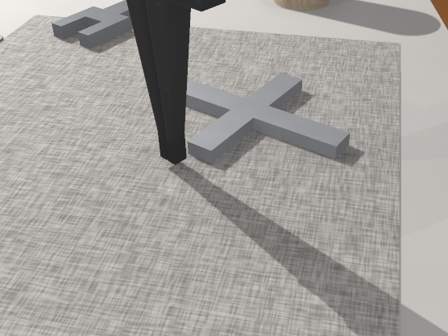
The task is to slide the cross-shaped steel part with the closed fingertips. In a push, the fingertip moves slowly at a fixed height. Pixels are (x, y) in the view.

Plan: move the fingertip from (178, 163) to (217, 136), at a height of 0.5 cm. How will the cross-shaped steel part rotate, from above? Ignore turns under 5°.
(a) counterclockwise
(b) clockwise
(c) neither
c
